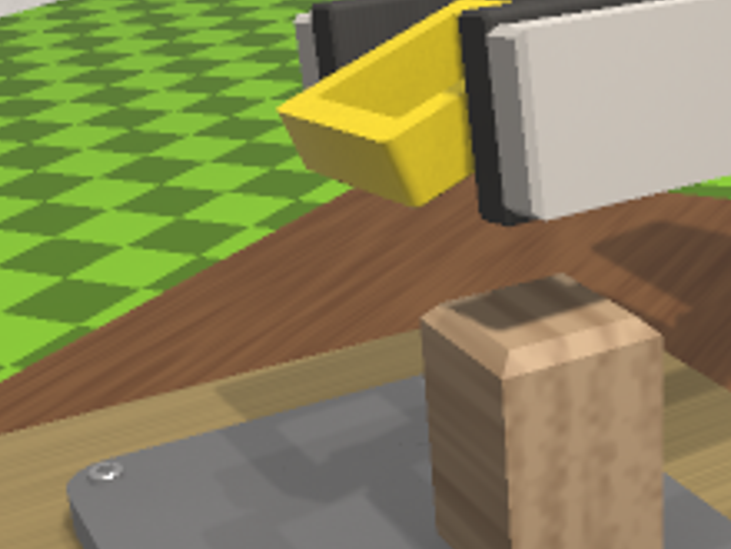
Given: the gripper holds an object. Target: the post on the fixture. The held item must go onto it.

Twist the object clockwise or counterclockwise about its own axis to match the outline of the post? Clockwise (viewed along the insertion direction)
Clockwise
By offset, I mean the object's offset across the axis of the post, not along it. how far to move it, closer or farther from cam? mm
closer, 13.7 mm
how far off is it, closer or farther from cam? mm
farther, 13.7 mm
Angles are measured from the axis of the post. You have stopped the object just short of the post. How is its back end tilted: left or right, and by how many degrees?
Left, 19°
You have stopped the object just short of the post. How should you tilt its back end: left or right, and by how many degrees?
Right, 19°
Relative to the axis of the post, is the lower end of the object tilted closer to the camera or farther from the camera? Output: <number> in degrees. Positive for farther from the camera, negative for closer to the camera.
6
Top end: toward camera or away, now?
toward
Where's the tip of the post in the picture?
(537, 309)
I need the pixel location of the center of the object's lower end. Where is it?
(455, 126)
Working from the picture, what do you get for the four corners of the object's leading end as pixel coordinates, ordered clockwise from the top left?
(303, 170), (487, 56), (620, 79), (417, 211)
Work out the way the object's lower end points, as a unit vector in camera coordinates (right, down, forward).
[0.35, 0.80, 0.49]
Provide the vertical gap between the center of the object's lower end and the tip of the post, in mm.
17.1 mm
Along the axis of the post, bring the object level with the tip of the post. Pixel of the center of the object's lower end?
(464, 267)
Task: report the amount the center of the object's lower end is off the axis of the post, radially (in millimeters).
15.8 mm
